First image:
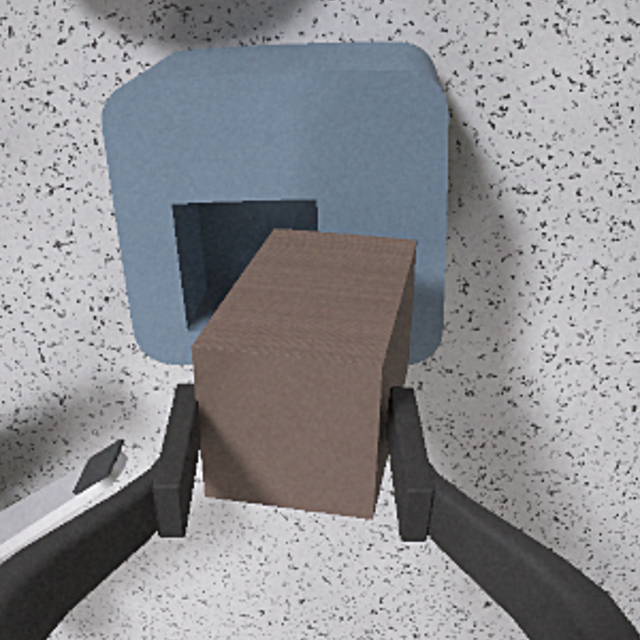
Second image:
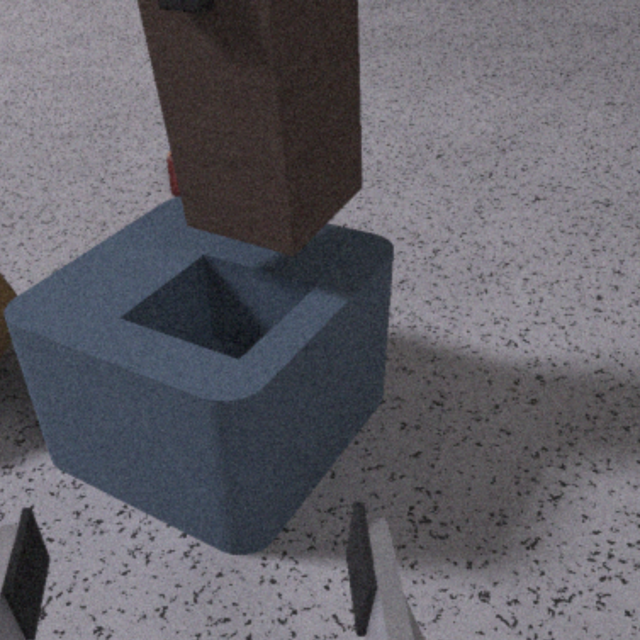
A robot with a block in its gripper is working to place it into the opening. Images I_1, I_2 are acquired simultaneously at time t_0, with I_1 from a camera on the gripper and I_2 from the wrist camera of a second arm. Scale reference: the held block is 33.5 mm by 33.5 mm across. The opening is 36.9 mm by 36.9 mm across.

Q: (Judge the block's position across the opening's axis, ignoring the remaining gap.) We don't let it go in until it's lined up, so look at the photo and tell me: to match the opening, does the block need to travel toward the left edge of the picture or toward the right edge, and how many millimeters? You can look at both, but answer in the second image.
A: Toward the left edge, 16.0 mm
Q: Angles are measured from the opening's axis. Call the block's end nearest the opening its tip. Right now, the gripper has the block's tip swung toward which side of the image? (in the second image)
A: Right
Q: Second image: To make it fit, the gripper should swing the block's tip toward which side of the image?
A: Left
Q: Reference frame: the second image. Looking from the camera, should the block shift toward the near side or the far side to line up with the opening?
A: Near side
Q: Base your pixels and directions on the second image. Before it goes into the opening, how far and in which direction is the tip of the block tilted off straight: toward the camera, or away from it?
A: 5.5° away from the camera
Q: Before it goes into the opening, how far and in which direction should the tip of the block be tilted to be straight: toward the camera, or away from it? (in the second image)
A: 5.5° toward the camera
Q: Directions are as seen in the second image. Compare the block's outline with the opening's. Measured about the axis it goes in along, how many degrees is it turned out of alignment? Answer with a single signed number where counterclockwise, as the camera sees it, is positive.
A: -2.5 degrees
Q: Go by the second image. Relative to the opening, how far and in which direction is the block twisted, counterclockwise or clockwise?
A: It's twisted 2.5° clockwise.
